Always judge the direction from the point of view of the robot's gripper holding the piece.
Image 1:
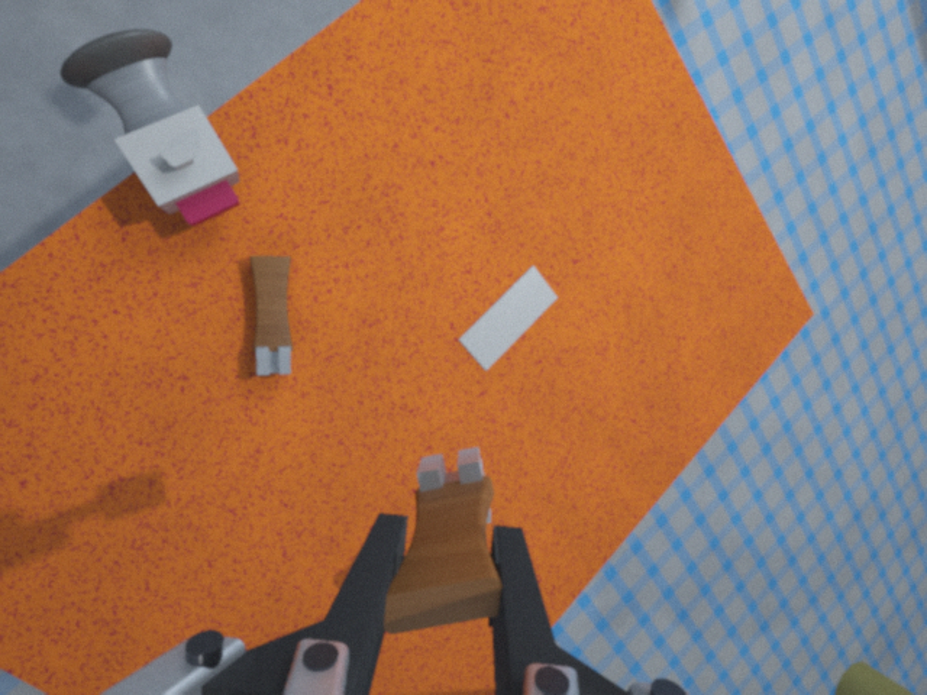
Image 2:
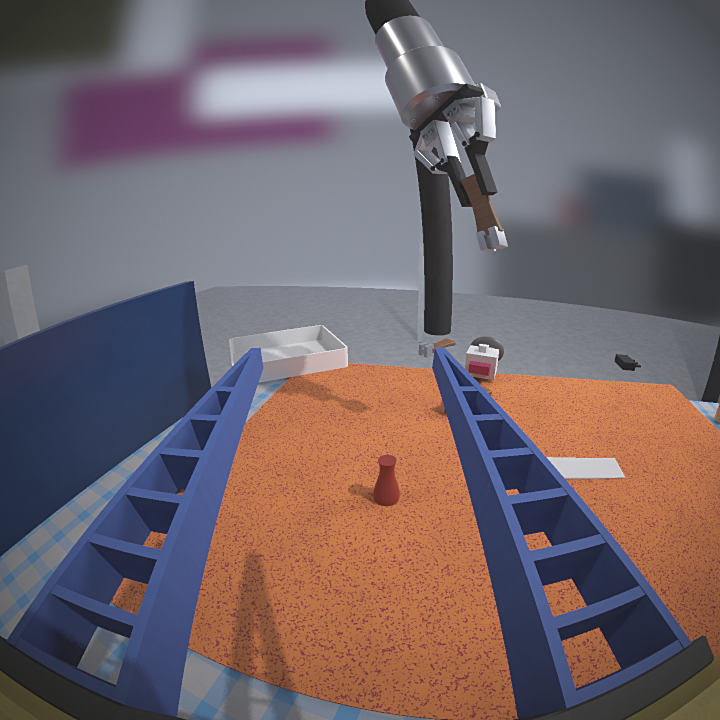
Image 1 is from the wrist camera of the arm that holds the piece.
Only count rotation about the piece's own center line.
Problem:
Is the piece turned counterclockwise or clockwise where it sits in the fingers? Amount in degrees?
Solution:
17.2 deg counterclockwise
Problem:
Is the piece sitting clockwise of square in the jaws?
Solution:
No
